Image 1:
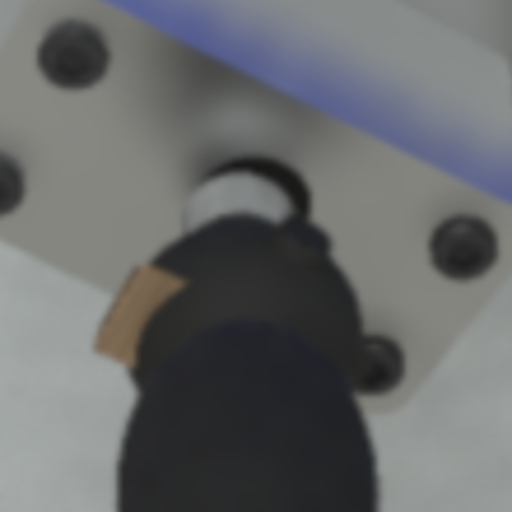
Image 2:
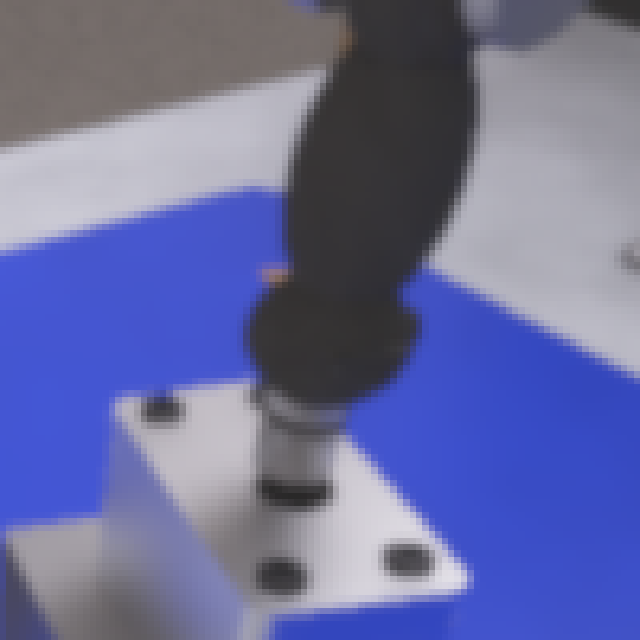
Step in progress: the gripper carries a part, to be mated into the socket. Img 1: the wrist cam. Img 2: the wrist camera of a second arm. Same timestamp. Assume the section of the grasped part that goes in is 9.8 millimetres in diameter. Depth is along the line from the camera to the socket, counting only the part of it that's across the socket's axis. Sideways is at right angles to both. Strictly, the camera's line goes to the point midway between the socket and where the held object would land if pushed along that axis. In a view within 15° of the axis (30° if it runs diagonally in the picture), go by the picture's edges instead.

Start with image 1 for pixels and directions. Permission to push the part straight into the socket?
Not yet. Swing the part's rear end 2° left and 4° farther from the camera, pivoting on its tip. Shift the part 1.4 mm right. Then push it straight in.
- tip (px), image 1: [238, 221]
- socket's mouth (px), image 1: [254, 204]
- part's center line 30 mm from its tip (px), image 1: [245, 424]
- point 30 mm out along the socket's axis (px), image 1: [249, 424]
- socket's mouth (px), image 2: [295, 488]
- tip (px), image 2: [290, 464]
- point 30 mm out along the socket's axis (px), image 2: [341, 268]
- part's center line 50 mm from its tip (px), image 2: [409, 57]
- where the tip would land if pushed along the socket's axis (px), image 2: [286, 483]
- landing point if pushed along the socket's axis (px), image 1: [238, 203]
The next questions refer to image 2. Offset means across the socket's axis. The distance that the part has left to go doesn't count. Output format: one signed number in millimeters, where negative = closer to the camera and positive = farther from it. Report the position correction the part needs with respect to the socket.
-0.8
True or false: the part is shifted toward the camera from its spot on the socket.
False
